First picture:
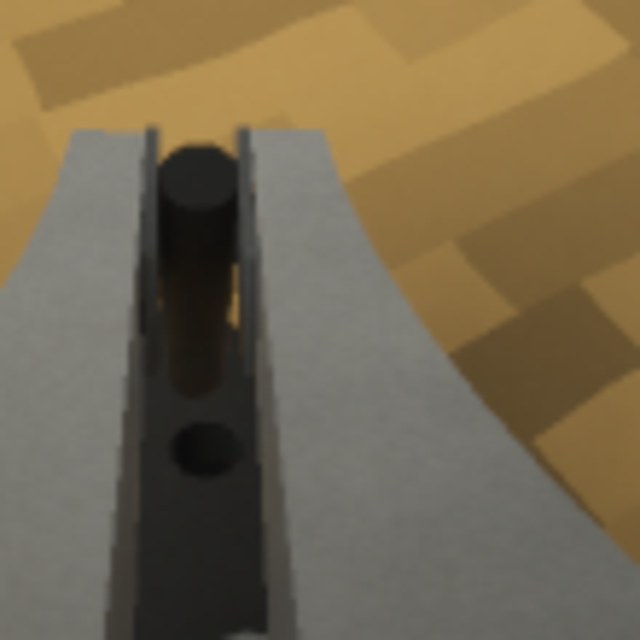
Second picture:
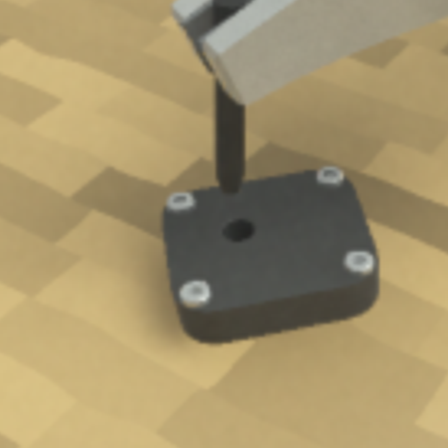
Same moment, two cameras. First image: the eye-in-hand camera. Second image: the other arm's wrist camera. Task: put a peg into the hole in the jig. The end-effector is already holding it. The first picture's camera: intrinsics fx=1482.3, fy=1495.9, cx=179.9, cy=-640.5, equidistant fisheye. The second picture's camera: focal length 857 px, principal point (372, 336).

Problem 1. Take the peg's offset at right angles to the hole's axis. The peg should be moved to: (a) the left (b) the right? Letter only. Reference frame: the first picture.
b
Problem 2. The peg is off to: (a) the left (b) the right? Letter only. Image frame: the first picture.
a
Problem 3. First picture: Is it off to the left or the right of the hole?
left
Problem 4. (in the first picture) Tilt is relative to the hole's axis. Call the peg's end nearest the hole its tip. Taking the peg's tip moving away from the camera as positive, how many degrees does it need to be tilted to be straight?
-9°
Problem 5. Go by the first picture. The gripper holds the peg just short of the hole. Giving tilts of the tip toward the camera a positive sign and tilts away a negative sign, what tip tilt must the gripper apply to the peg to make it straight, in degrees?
+9°
